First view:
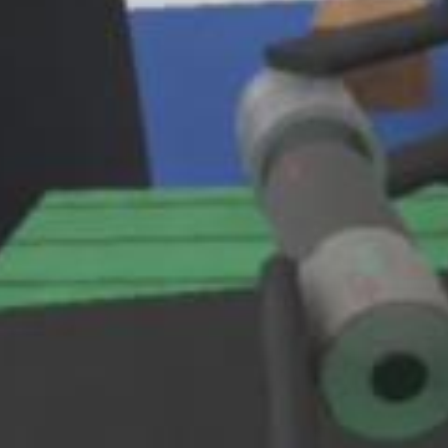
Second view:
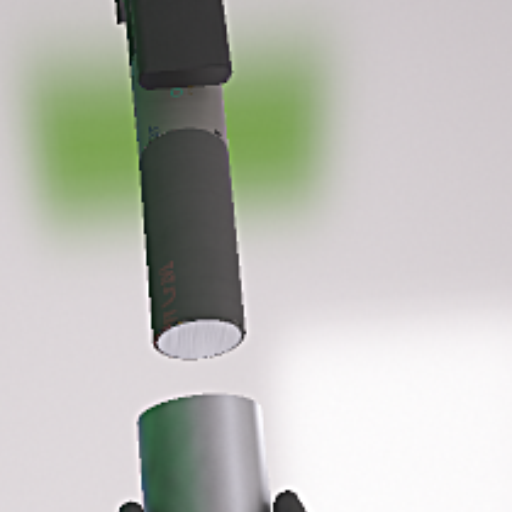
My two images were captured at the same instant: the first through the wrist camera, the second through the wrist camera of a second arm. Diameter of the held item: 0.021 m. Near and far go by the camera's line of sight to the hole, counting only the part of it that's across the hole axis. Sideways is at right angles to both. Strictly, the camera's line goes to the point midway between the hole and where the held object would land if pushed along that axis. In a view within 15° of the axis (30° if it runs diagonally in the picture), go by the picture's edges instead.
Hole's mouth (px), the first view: x=317, y=173
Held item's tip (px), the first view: x=320, y=196
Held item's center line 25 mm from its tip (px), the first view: x=341, y=246
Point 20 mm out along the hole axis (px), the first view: x=332, y=207
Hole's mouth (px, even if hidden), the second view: x=199, y=418
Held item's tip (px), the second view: x=199, y=340
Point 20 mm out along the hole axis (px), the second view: x=191, y=332
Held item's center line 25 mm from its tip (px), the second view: x=190, y=237
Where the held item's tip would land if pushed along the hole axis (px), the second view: x=206, y=420
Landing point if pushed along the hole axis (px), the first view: x=307, y=165

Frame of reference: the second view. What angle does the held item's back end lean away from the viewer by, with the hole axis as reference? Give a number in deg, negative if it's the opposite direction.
0

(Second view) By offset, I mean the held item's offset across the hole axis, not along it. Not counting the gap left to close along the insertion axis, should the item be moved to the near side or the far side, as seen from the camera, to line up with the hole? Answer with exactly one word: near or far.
near

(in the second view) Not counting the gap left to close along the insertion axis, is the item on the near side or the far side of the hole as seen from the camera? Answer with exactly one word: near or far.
far
